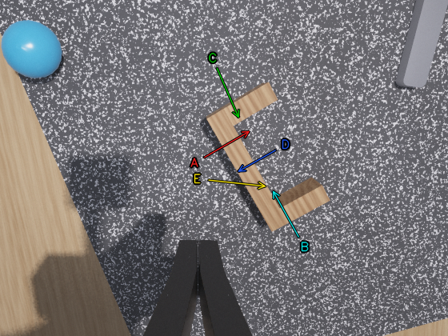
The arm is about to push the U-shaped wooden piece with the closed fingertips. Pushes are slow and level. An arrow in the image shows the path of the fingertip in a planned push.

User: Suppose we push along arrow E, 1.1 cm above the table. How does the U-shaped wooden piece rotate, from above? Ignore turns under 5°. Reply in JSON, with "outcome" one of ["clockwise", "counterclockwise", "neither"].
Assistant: {"outcome": "counterclockwise"}
